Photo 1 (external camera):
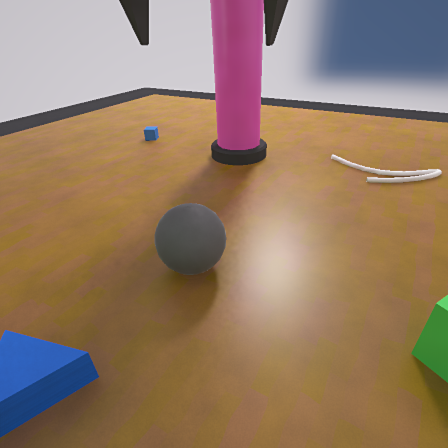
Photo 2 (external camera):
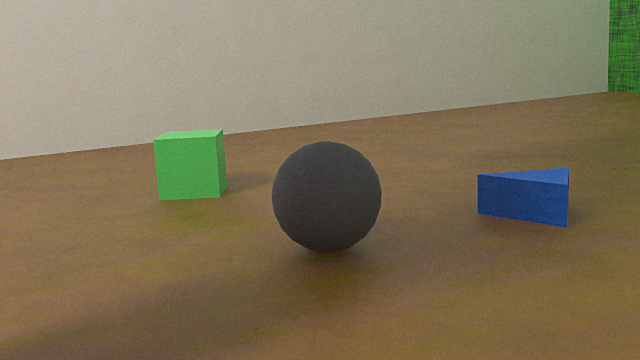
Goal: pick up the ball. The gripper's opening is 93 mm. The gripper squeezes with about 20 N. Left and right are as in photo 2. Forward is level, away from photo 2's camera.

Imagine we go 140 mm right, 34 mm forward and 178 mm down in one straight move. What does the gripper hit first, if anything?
The table
